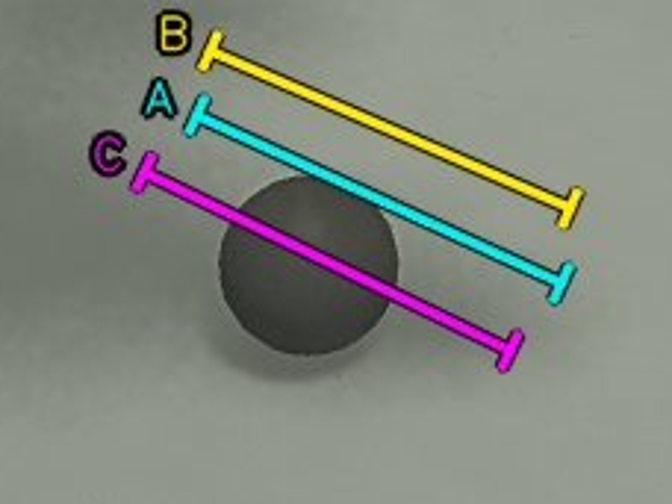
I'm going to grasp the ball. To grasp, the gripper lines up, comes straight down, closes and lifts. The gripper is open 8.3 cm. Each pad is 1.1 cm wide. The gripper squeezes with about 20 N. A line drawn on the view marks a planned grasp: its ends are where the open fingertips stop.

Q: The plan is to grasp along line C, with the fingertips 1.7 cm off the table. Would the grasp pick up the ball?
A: Yes
